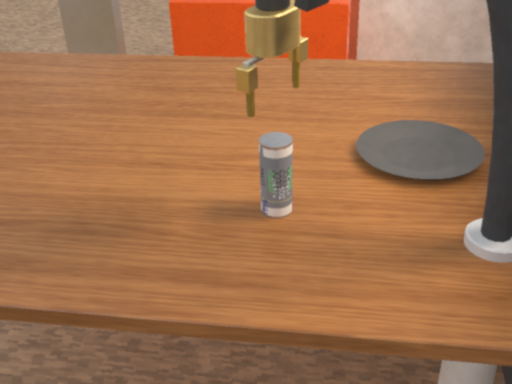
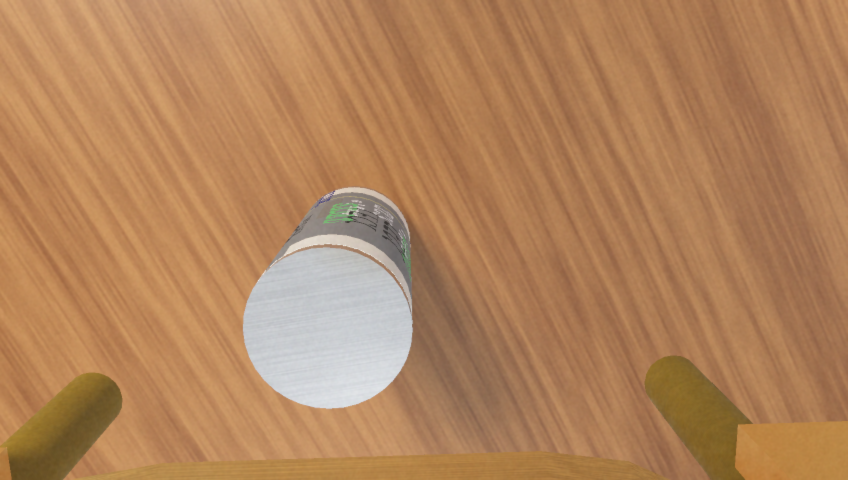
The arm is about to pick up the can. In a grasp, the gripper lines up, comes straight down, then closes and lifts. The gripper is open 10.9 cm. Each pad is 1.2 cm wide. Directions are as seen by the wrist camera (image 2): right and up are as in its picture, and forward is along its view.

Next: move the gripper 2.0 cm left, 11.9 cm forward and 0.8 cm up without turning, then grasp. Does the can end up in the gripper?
Yes
